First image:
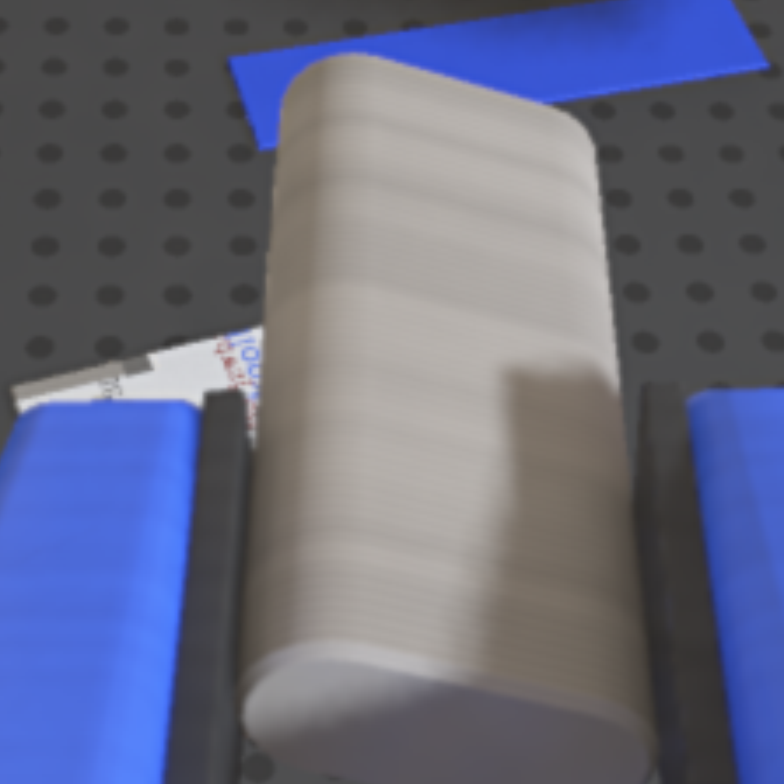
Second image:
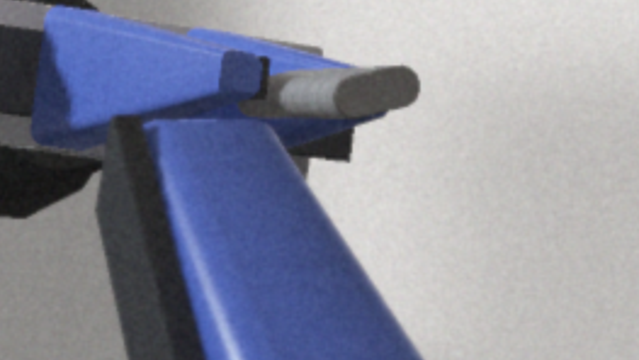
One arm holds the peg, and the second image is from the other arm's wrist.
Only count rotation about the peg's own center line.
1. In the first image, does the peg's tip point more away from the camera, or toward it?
Away
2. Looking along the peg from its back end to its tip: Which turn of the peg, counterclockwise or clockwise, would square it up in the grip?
Counterclockwise
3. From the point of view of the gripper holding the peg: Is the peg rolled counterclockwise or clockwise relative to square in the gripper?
Clockwise
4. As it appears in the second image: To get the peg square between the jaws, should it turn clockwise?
Yes
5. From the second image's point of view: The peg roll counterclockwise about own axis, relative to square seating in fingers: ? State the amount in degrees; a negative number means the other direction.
20
